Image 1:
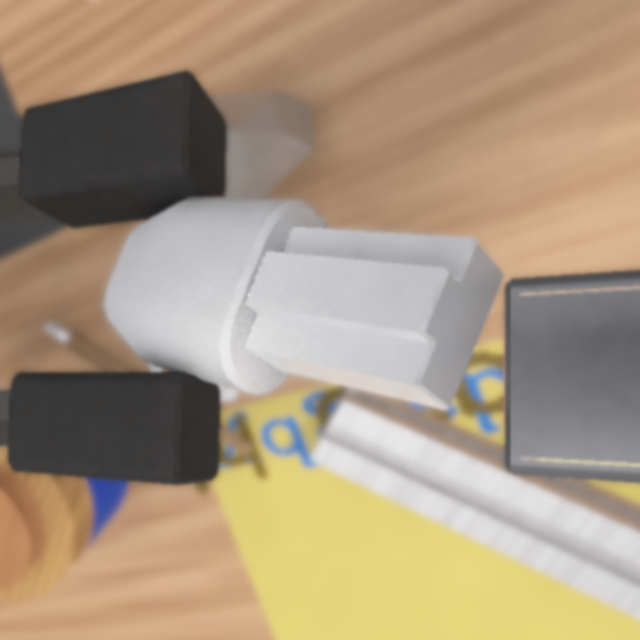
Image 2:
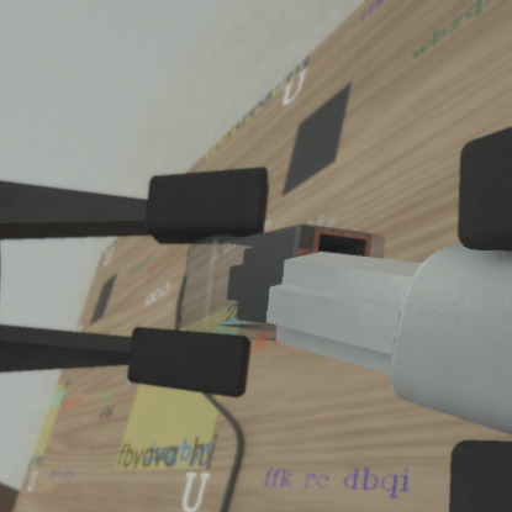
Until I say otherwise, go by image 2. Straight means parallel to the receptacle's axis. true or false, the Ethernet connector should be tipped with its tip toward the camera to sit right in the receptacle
false

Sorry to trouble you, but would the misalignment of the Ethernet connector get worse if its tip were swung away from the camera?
No

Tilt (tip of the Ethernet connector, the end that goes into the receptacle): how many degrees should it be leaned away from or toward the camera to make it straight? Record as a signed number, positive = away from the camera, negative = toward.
14°

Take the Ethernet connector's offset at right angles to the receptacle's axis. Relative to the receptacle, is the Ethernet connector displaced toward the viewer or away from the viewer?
Toward the viewer

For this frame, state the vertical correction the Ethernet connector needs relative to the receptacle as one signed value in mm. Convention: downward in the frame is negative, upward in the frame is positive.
+2.0 mm

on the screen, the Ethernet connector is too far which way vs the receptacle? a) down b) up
a

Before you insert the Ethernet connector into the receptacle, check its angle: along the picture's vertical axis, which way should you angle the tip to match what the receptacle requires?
Down

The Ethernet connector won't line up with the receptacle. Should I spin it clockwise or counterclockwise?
Spin it 17° clockwise.

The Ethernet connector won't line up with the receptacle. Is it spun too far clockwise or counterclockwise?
It's spun 17° too far counterclockwise.

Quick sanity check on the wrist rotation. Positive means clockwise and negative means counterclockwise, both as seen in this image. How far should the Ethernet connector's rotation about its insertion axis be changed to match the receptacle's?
17°
